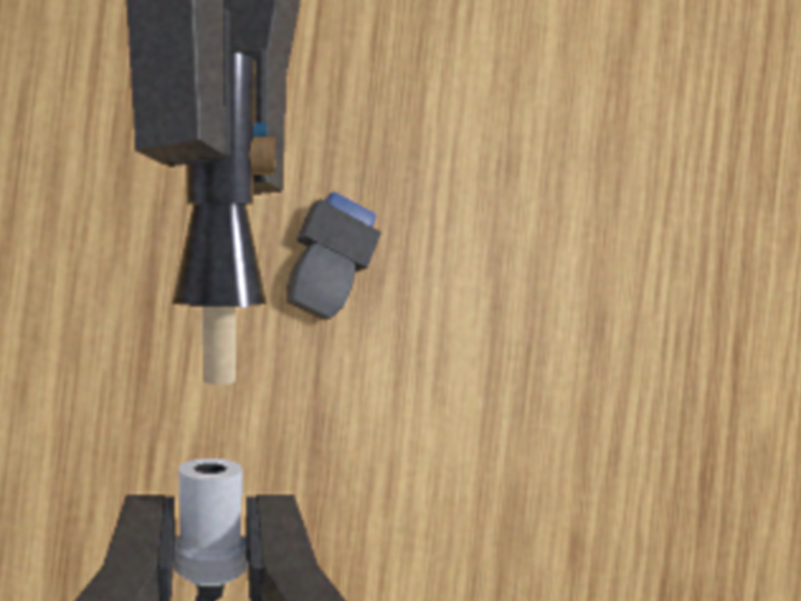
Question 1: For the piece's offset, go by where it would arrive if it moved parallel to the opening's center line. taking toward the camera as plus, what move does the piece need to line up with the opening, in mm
-10.4 mm
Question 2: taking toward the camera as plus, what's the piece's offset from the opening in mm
+10.4 mm
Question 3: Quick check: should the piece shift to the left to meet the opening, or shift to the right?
It should shift to the left.
